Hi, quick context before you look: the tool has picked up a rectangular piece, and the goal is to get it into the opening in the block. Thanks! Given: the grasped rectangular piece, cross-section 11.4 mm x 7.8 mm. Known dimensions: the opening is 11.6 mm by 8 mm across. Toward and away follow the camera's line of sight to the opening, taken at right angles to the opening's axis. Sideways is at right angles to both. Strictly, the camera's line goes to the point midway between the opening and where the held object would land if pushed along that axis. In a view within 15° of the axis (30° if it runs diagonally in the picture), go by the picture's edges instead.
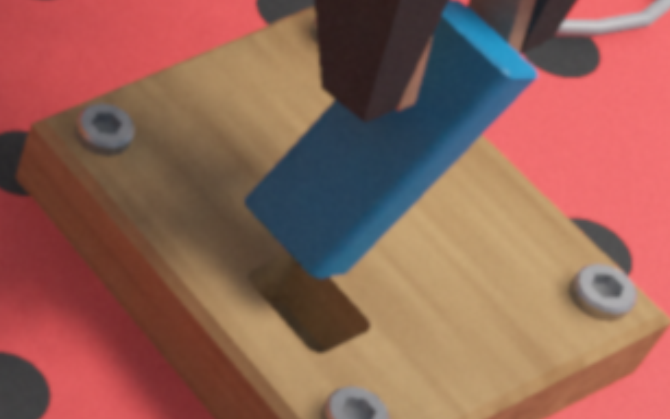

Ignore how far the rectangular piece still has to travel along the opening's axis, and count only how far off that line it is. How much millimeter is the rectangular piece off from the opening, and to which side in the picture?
4.1 mm to the left

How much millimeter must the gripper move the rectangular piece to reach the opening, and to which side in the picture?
4.1 mm to the right

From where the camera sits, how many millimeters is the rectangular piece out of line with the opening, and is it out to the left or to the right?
4.1 mm, to the left

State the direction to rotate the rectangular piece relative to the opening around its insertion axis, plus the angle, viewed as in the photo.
clockwise, 5°

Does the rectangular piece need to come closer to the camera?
Yes.

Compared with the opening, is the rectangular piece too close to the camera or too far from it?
Too far

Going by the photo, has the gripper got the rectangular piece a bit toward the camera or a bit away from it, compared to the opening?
A bit away from the camera, 3.2 mm.

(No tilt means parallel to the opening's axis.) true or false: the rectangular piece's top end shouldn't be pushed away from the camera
true

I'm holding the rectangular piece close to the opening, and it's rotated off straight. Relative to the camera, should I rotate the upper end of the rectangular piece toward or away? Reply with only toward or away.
toward

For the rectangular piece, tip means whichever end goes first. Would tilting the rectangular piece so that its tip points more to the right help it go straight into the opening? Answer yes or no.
yes

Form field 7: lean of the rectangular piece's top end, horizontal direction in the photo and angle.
Right, 16°

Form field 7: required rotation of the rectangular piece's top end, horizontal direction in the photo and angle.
Left, 16°

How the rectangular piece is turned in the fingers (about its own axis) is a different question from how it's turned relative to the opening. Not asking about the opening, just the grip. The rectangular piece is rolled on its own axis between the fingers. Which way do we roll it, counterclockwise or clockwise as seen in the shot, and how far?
Clockwise, 4°

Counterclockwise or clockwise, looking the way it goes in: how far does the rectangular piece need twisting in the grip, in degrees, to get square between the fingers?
clockwise, 4 degrees

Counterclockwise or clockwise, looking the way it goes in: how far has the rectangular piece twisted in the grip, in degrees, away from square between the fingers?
counterclockwise, 4 degrees
